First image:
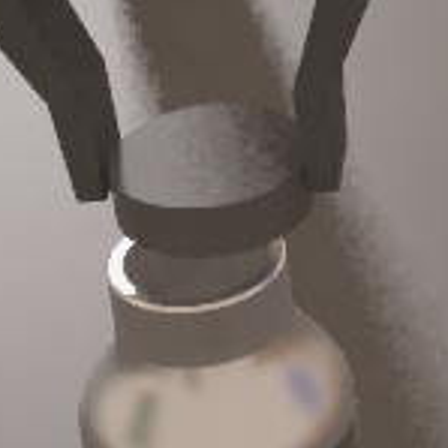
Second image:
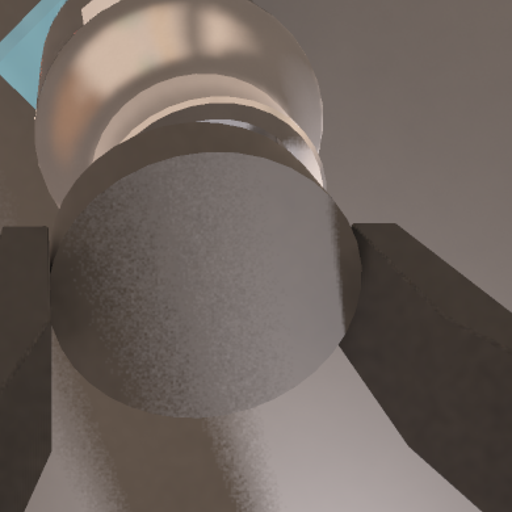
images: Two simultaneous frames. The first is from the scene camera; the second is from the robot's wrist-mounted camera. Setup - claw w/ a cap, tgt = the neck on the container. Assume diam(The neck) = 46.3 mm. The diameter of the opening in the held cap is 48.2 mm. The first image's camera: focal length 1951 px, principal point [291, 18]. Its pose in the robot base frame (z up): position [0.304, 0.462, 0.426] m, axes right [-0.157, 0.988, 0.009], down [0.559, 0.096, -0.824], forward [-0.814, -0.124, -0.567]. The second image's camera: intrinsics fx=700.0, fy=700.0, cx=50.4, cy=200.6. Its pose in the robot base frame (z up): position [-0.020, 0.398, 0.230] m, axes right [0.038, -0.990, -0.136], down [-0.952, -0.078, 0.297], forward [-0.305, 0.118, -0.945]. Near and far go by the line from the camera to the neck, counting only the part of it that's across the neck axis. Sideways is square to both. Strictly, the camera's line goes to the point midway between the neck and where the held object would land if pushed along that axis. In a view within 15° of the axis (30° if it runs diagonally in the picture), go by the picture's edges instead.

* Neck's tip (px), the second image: [210, 209]
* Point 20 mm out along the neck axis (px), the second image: [232, 259]
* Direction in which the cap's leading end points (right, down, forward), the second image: [0.01, -0.42, 0.91]
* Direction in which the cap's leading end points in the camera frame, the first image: [0.10, 0.89, 0.44]
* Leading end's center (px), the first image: [215, 202]
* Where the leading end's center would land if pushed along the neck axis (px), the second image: [176, 218]
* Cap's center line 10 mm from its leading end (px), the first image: [211, 168]
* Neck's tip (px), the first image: [195, 256]
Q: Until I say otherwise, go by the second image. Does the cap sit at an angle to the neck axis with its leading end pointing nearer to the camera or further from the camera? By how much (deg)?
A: 0 degrees
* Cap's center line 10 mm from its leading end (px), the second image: [198, 283]
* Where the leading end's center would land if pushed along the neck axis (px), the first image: [222, 252]
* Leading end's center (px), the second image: [188, 254]
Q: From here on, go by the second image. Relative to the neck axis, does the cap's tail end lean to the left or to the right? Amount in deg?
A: 0 degrees
